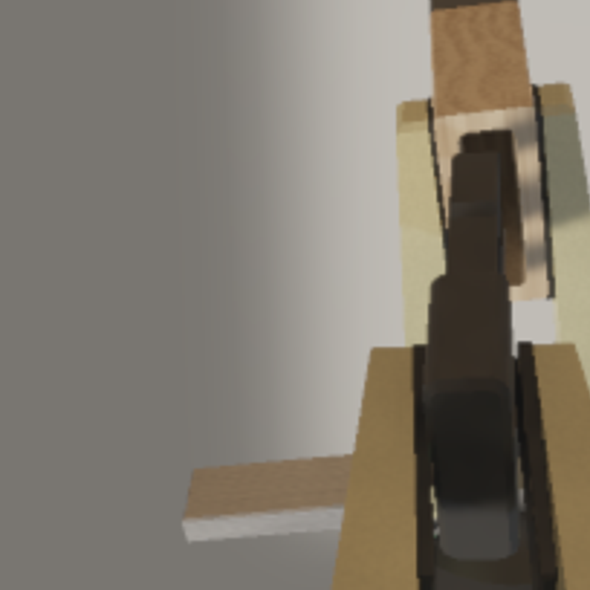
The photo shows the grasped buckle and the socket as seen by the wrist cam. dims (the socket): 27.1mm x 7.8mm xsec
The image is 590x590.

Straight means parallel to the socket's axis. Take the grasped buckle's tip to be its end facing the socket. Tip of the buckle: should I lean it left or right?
Left.

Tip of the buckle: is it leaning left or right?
Right.

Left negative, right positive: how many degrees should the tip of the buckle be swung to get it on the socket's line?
-4°

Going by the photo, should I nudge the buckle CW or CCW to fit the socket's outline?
Nudge it 2° CCW.

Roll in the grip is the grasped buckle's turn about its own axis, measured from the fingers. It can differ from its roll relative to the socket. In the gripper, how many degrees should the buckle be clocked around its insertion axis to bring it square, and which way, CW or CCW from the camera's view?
4° CW

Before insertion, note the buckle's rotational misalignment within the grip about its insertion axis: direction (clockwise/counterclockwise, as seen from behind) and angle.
Counterclockwise, 4°

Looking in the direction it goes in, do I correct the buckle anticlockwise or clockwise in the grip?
clockwise

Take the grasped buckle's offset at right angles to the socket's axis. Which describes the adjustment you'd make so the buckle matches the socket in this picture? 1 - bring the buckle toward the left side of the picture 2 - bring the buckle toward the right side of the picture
2

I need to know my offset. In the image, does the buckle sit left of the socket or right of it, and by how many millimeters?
Left of it, 2.0 mm

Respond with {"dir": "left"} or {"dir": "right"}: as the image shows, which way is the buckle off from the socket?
{"dir": "left"}
